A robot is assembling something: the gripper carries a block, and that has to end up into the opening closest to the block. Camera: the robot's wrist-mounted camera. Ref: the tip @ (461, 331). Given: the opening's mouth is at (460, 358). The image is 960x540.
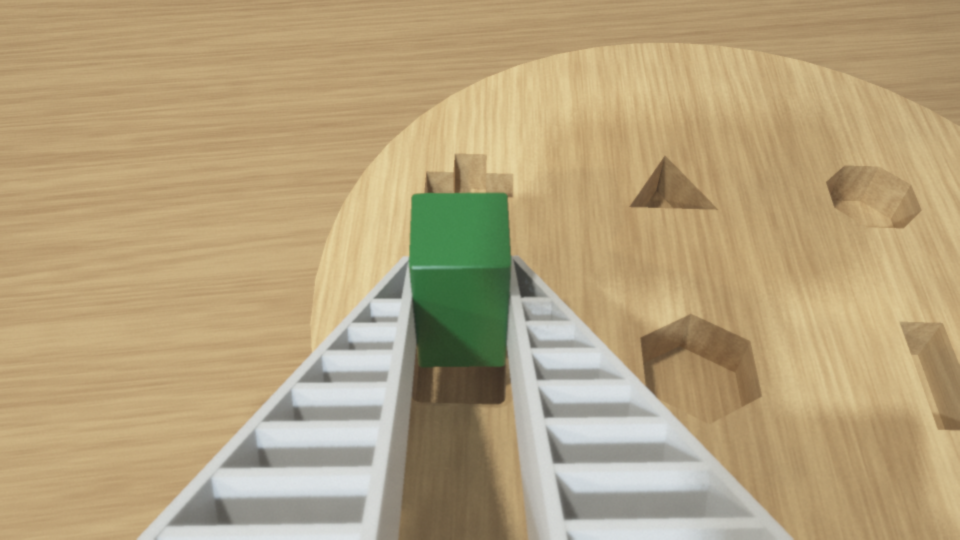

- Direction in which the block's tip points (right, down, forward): [-0.01, 0.62, 0.79]
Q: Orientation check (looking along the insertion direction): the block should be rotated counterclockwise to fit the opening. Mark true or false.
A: False
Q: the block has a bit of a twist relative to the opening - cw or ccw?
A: ccw
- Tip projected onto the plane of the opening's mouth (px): (462, 349)
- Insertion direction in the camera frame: [-0.01, 0.63, 0.78]
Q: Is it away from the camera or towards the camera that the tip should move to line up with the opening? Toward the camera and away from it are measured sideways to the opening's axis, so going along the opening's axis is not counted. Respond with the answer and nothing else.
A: Towards
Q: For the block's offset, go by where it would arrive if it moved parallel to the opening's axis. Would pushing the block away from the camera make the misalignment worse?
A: Yes
